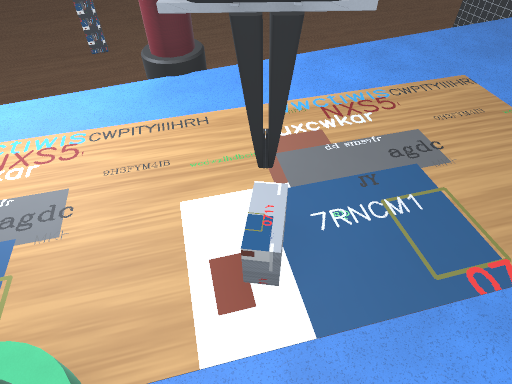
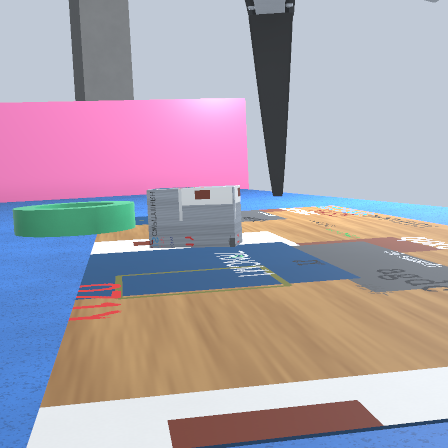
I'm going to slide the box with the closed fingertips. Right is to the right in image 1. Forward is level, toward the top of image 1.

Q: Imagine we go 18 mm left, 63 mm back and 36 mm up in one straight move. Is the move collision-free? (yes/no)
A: yes
